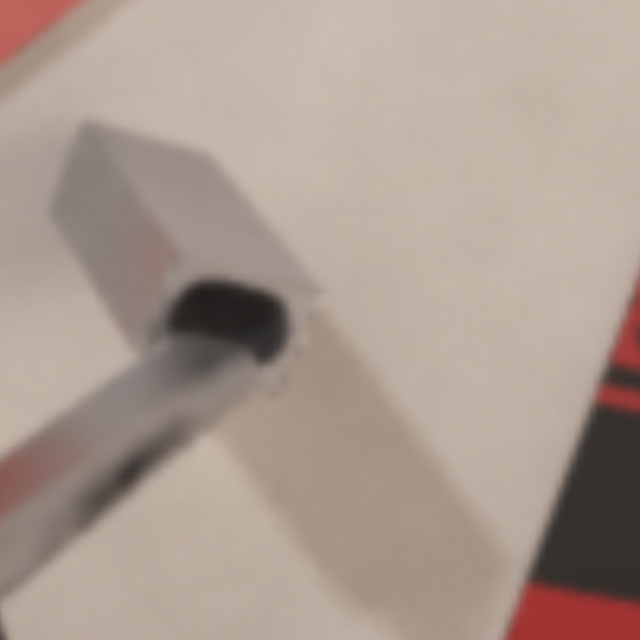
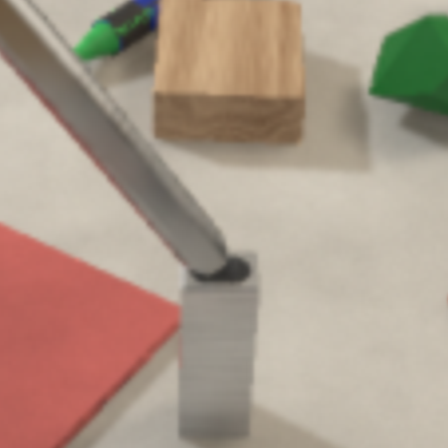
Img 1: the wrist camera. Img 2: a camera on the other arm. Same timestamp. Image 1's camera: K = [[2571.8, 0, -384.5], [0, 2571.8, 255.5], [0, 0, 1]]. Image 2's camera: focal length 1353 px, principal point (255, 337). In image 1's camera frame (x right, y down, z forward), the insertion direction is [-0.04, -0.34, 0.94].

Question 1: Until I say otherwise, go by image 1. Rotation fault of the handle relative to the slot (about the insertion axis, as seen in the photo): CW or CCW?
CCW
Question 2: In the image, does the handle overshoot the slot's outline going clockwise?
No.
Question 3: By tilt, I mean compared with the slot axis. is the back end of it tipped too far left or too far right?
left
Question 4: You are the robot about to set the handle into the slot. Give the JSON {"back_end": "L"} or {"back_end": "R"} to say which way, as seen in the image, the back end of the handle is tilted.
{"back_end": "L"}
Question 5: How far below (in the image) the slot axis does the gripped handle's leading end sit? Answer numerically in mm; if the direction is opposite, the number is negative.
+1.9
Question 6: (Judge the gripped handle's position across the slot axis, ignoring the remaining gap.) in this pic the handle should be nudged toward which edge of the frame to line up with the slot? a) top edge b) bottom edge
a
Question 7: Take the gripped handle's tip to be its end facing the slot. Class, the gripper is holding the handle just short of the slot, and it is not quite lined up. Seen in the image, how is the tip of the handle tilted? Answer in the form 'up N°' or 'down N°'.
down 6°
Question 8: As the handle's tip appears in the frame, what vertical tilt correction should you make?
Tip tilted up
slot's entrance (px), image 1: (230, 324)
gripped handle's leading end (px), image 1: (219, 359)
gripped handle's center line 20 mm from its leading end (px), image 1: (144, 416)
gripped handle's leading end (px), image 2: (215, 264)
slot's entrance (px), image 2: (220, 269)
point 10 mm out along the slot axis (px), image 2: (222, 226)
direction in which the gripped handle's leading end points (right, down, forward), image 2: [0.49, 0.57, 0.66]
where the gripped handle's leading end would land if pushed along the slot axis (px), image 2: (214, 278)
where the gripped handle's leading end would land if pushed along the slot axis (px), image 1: (210, 344)
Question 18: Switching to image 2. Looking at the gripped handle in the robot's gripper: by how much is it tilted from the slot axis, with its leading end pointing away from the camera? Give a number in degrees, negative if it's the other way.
+5
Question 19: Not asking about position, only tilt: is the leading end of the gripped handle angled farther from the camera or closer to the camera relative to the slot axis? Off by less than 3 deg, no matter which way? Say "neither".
farther
